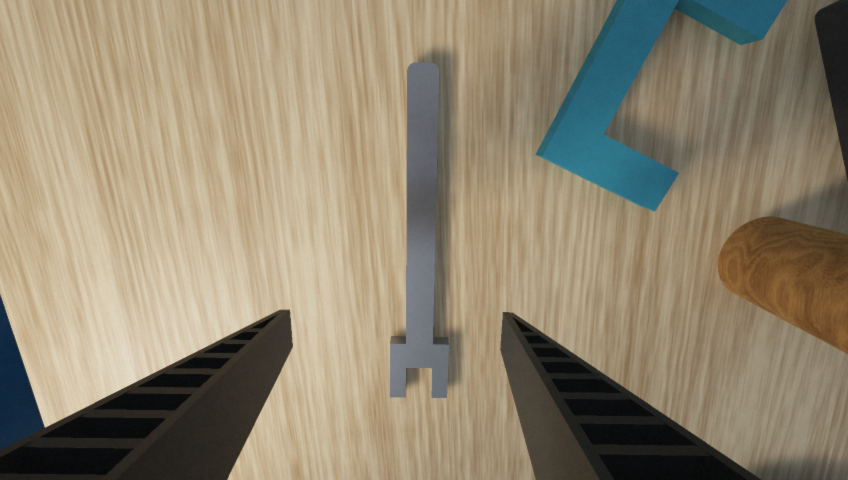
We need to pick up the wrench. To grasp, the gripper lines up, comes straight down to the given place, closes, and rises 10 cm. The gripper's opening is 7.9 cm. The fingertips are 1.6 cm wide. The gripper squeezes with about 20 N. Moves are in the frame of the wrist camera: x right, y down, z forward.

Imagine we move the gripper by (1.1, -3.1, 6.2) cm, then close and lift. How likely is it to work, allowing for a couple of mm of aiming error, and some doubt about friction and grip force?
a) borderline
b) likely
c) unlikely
a

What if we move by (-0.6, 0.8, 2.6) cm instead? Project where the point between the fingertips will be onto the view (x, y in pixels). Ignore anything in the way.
(387, 334)

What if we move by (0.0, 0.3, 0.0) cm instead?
(396, 337)

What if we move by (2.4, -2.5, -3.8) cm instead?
(474, 271)

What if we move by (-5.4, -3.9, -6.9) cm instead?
(116, 213)

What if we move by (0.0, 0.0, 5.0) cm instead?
(403, 307)

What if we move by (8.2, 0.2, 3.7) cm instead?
(578, 316)

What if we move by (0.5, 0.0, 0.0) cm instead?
(409, 329)
